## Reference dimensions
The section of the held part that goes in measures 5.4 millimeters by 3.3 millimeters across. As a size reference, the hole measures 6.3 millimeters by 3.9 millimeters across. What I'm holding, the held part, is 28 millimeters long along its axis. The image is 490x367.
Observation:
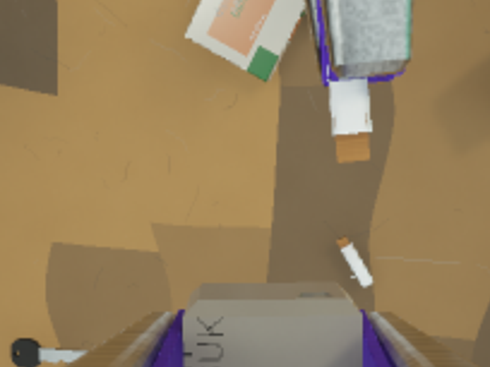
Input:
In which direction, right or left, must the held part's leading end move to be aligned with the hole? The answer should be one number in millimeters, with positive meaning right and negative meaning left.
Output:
-6.5
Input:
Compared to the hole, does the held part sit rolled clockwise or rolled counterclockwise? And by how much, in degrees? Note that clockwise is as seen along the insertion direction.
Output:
Can't tell exactly from this view: somewhere between 45° clockwise and 10° clockwise. I'd look again from closer, or from another side.
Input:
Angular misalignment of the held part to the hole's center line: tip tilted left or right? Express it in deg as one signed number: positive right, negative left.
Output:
6
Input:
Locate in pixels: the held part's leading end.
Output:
(354,161)
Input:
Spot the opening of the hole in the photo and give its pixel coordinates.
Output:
(315,294)
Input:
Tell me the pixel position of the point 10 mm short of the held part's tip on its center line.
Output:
(349,101)
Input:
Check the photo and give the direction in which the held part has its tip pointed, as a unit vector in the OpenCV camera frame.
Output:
[0.10, 0.99, 0.11]
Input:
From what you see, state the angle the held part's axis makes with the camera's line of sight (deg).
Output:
90
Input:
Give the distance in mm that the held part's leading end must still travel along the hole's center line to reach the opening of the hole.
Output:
23.3 mm
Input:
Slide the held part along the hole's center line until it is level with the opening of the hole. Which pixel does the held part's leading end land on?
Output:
(352,296)
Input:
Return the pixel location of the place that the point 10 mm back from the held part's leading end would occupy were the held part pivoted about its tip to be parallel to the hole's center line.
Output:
(355,100)
